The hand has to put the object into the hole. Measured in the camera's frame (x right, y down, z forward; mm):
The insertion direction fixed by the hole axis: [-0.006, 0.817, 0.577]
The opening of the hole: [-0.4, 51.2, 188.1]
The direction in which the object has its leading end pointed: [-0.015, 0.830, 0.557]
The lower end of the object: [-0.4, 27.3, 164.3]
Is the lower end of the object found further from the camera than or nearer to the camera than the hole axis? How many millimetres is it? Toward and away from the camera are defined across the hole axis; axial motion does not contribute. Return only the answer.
Nearer, 5.6 mm
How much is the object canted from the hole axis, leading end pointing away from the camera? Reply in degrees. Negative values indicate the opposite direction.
-1
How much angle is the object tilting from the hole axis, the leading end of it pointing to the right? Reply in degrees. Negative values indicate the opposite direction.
-1
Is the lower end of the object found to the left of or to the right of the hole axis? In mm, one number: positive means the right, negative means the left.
-0.2
